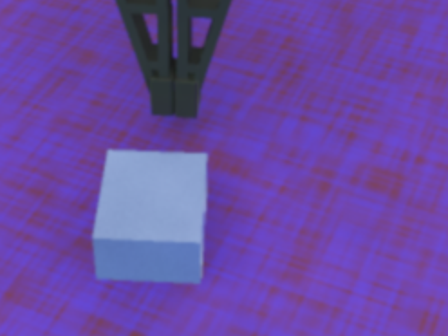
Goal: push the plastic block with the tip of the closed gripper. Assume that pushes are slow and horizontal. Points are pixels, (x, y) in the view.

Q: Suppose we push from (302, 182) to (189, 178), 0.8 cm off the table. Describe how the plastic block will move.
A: It slides, and turns counterclockwise by about 25° (seen from above).
